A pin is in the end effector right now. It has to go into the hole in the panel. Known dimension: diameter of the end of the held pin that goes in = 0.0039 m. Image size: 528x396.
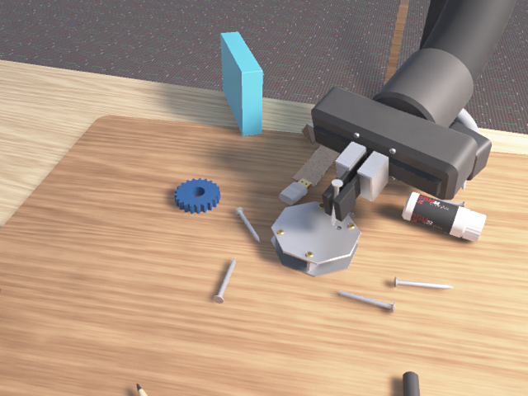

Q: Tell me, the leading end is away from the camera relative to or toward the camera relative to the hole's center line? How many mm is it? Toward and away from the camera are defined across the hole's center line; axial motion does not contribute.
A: Toward, 9.3 mm
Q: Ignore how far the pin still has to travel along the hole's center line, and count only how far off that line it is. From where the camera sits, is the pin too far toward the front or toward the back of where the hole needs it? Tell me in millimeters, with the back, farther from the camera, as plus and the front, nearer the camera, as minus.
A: -9.3 mm
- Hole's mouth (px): (338, 228)
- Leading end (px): (333, 225)
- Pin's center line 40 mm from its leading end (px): (336, 188)
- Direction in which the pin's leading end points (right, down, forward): [0.03, 0.77, 0.64]
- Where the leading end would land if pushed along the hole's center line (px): (331, 234)
